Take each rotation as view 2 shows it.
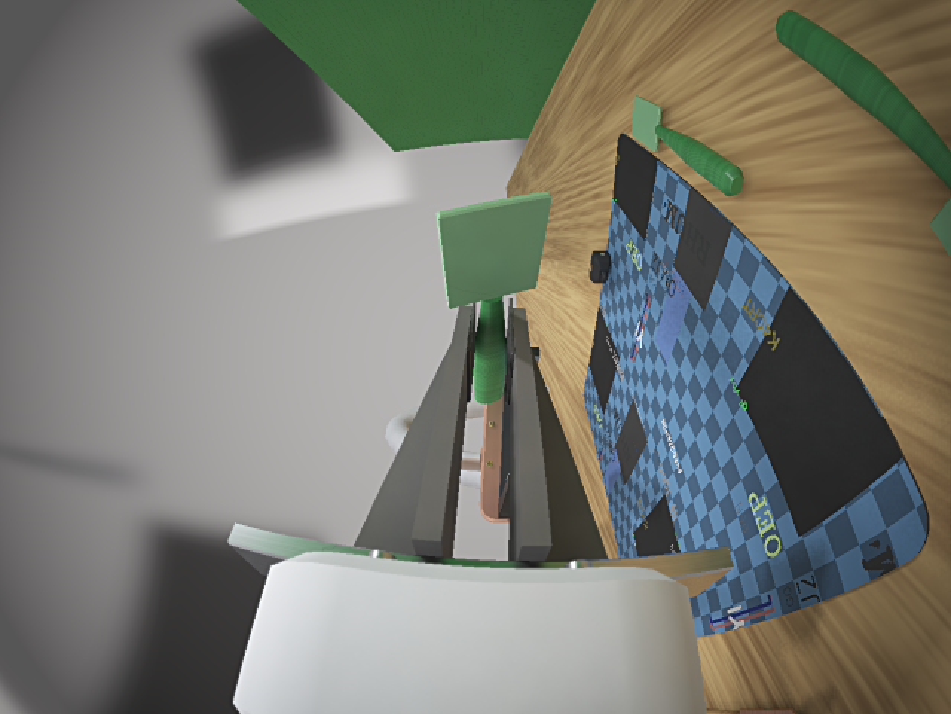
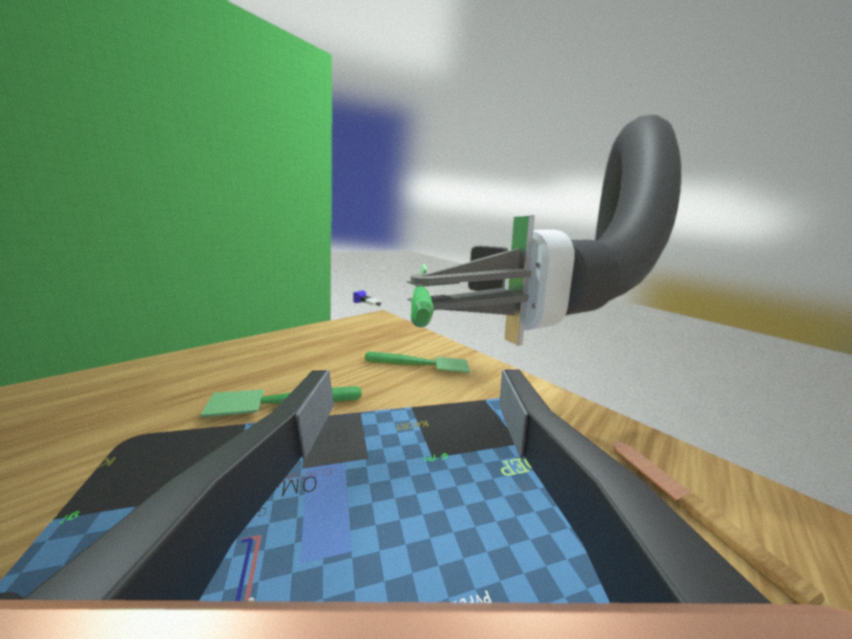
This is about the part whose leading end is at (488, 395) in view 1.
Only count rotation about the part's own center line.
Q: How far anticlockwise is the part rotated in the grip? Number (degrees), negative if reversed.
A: -20.1
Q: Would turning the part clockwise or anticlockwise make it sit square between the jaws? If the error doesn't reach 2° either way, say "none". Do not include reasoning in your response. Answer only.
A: Anticlockwise
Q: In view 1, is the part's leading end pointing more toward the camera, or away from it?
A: Away
